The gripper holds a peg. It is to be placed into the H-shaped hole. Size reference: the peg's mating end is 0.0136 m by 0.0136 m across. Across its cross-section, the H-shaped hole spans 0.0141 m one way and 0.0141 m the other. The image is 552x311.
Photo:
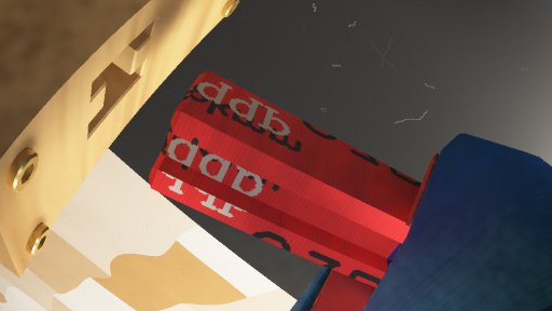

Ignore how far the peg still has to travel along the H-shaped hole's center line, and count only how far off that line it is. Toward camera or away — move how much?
1.6 mm toward the camera.
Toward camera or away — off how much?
1.6 mm away from the camera.
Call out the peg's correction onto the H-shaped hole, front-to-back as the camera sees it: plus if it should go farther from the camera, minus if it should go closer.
-1.6 mm
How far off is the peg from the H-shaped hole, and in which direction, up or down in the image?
0.9 mm down
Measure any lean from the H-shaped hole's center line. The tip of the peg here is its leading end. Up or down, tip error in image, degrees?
Down 8°
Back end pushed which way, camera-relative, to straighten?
Toward the camera.
